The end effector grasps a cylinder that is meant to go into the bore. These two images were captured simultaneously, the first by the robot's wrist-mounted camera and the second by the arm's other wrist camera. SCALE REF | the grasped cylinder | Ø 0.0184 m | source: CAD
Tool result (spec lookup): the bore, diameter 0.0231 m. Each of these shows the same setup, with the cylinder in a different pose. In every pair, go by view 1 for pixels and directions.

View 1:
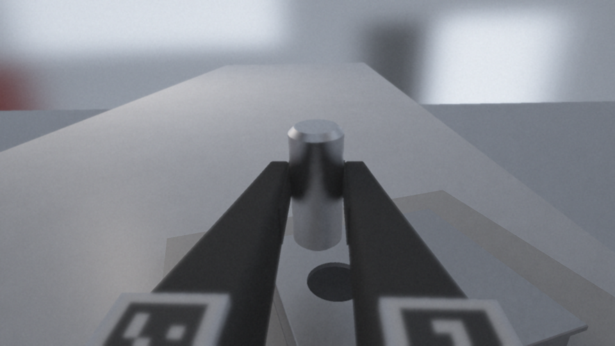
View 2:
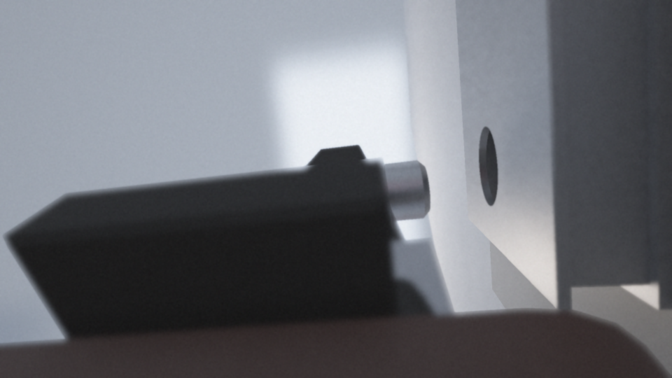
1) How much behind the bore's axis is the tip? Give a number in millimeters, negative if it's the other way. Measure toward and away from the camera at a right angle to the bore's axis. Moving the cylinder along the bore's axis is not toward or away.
2.7
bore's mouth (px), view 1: [336, 280]
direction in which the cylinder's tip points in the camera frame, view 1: [0.03, 0.89, 0.45]
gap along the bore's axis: 17.3 mm

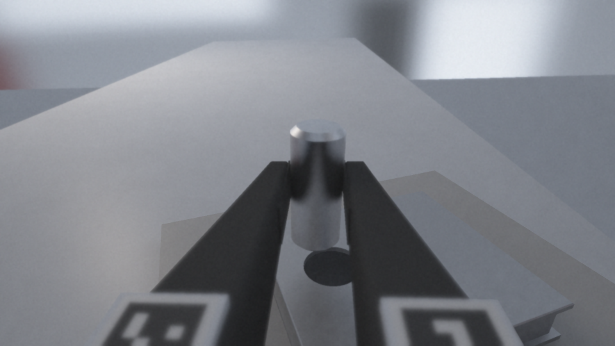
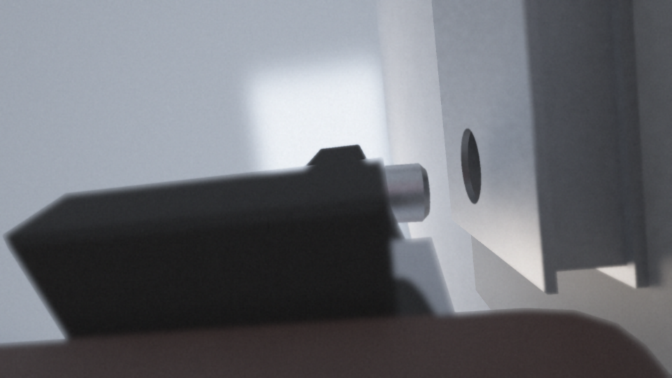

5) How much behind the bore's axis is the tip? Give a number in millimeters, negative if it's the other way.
-1.0
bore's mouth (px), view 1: [332, 265]
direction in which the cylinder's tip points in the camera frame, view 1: [-0.01, 0.90, 0.44]
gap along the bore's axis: 13.4 mm

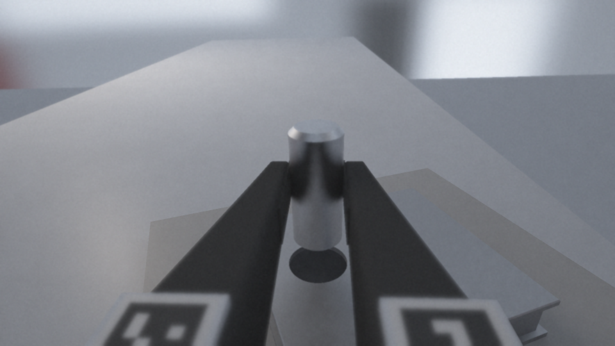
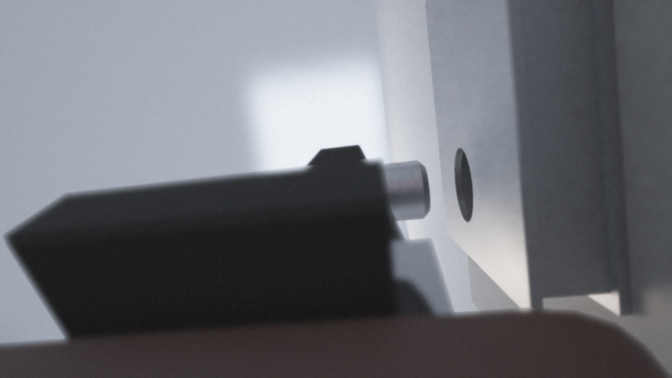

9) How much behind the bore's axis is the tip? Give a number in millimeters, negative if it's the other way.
0.0
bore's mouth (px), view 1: [318, 261]
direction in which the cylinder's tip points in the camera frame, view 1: [0.03, 0.90, 0.44]
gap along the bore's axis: 11.1 mm
